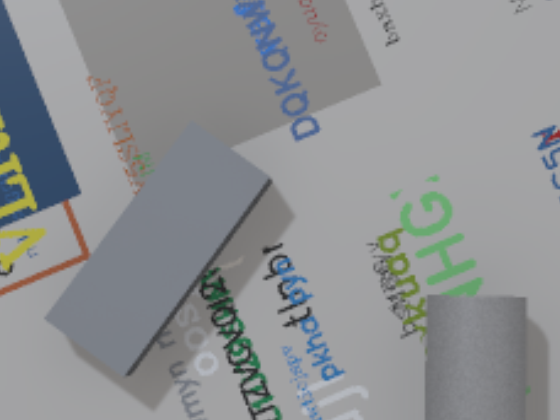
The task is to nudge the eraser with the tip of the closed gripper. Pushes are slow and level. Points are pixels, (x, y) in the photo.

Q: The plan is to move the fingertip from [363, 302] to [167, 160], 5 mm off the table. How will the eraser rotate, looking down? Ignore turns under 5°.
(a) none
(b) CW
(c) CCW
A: c
